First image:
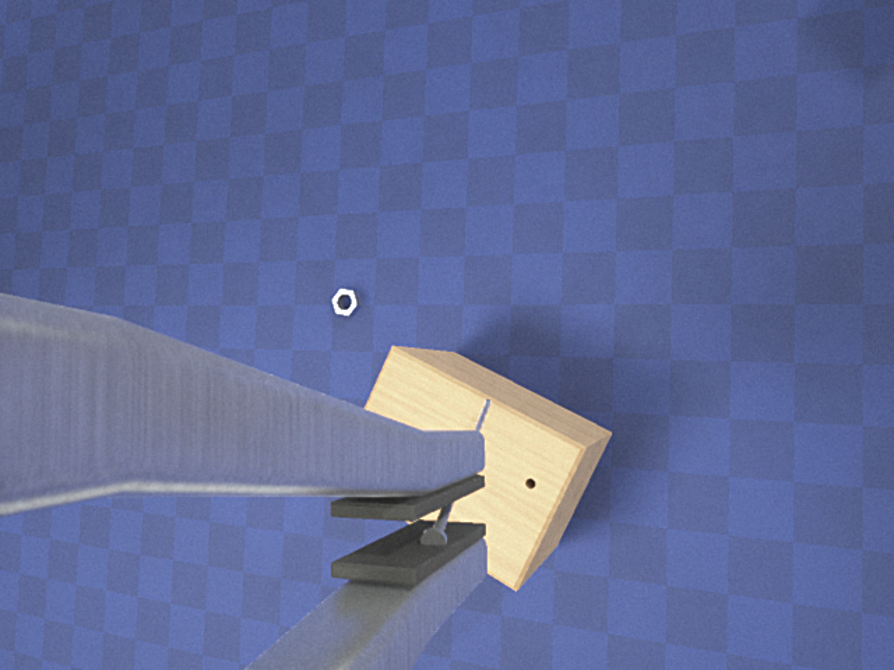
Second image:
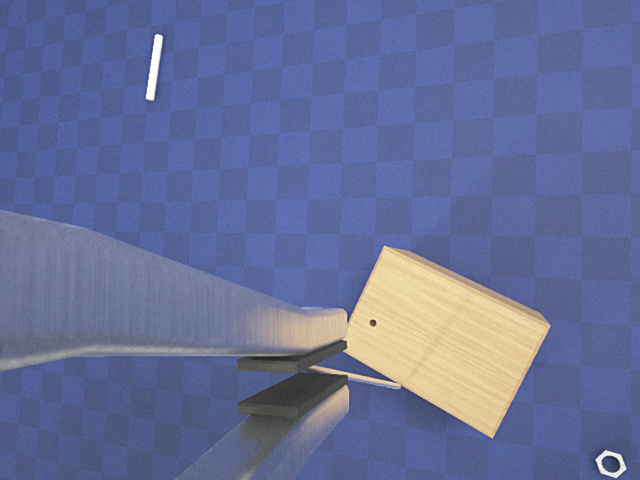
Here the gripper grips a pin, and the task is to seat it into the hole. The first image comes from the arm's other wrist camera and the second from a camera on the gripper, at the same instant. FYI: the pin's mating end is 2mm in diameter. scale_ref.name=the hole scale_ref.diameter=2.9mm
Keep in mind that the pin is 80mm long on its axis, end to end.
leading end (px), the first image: (489, 399)
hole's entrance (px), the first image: (530, 483)
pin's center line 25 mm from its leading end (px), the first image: (477, 429)
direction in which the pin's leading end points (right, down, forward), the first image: [0.18, -0.20, 0.96]
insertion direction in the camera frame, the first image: [0.36, 0.06, 0.93]
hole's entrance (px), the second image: (372, 323)
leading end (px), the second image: (401, 387)
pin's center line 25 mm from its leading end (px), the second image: (373, 381)
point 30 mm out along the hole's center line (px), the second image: (349, 332)
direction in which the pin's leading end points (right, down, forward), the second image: [0.50, 0.32, 0.80]
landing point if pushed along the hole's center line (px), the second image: (402, 385)
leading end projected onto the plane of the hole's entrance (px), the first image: (491, 399)

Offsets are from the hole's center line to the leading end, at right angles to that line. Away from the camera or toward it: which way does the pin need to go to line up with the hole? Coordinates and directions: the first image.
toward

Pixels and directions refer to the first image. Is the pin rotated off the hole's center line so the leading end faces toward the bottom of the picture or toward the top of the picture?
up

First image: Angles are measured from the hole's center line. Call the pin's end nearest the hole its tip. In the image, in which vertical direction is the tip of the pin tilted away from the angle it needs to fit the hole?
Up

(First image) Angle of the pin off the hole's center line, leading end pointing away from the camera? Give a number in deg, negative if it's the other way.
4.8

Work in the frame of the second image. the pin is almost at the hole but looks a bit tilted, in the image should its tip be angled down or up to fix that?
its tip should be angled up.

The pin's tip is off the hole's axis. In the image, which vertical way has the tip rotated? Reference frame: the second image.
Down
